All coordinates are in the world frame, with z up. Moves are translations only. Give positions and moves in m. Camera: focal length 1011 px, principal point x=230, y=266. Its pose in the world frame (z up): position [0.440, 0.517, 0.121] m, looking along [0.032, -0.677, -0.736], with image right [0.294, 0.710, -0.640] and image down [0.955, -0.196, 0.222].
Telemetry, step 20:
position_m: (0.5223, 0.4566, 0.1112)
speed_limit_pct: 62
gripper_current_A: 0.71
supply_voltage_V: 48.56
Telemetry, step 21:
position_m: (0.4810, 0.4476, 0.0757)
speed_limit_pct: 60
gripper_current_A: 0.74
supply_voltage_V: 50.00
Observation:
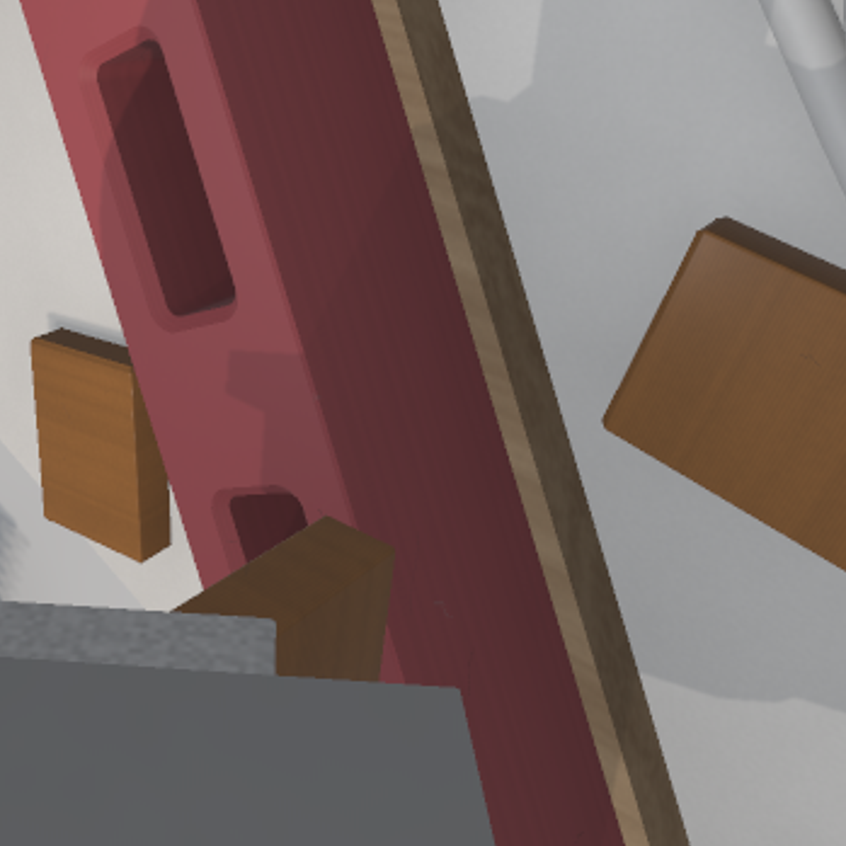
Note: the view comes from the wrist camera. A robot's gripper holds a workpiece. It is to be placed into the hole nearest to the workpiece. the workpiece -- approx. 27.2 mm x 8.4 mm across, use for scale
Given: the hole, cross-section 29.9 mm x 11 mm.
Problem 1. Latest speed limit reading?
60%

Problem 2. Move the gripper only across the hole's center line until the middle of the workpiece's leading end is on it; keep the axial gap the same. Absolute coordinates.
(0.4814, 0.4367, 0.0757)
